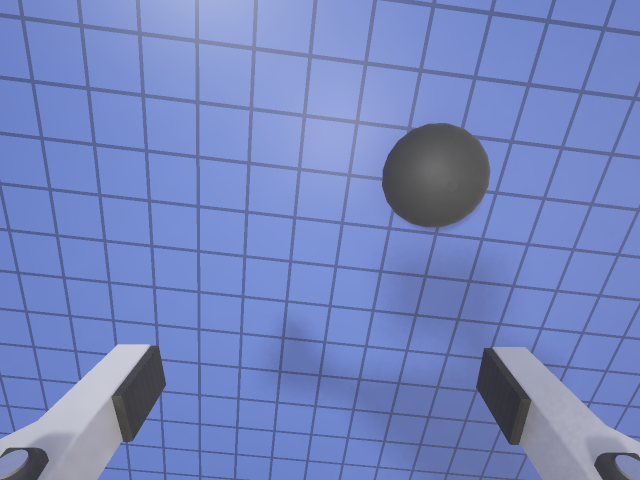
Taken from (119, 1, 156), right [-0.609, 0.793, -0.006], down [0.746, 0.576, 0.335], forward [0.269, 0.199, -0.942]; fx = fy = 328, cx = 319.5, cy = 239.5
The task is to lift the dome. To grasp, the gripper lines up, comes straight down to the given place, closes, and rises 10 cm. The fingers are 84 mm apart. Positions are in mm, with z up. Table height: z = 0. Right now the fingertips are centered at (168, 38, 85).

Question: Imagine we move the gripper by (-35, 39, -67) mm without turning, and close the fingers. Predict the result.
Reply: The fingers miss it, and close on air.

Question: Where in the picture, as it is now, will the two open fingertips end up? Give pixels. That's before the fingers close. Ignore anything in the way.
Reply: (342, 255) and (527, 256)

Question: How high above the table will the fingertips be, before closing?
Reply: 18 mm
